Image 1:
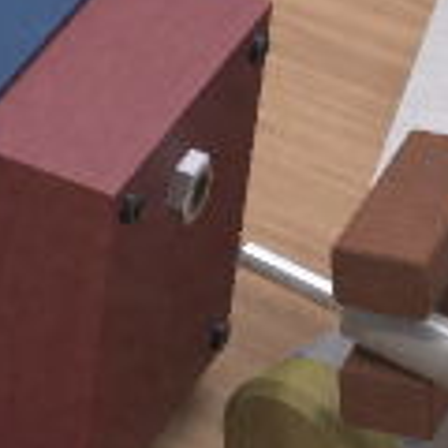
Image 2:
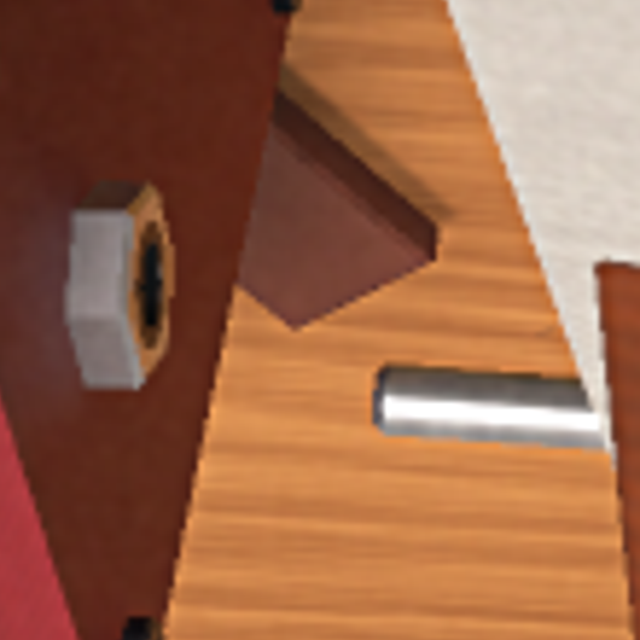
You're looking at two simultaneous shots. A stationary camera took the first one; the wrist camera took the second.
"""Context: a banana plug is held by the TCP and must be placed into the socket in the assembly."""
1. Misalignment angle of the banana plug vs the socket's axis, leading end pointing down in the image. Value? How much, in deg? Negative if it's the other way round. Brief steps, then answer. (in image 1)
Leading end at (242, 251)
30 mm back along its center line: (431, 345)
If it were straight, that would be at (443, 325)
The difference has a component of 22.6 px down in the image
At about 7.21 px/mm, that's 22.6 / 7.21 = 3.1 mm
Its tail end leans asin(3.1 / 30) = 6° that way, so its leading end points up in the image
Answer: -6
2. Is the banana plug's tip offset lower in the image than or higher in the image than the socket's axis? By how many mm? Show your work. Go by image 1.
Leading end at (242, 251), socket at (199, 191)
Gap along the axis ≈ 10.7 mm
Pushed straight in, it lands at (173, 226)
Its miss has a component of 40.9 px down in the image
Scale that way ≈ 6.88 px/mm
Offset = 40.9 / 6.88 = 5.9 mm
Answer: Lower, 5.9 mm
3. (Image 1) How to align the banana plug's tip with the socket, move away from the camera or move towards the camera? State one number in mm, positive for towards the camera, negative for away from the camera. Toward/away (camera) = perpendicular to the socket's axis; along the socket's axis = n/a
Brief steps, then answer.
Image 1: leading end at (242, 251), socket at (199, 191)
Image 2: leading end at (374, 398), socket at (150, 284)
Let g be the gap along the axis, d the offset away from image 1's camera, and s the offset downward in image 1
s ≈ 5.9 mm
In image 1 it looks 8.5 mm out along the axis: 0.96 g + 0.26 d = 8.5
In image 2 it looks 5.9 mm across the axis (down is positive): -0.99 d - 0.16 s = 5.9
Solving: g = 10.7 mm, d = -6.9 mm
Answer: -6.9
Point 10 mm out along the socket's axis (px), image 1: (263, 215)
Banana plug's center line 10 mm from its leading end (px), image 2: (557, 411)
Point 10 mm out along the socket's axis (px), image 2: (342, 290)
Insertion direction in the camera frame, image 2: [-1.00, -0.03, -0.01]
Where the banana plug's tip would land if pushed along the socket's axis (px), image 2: (179, 393)
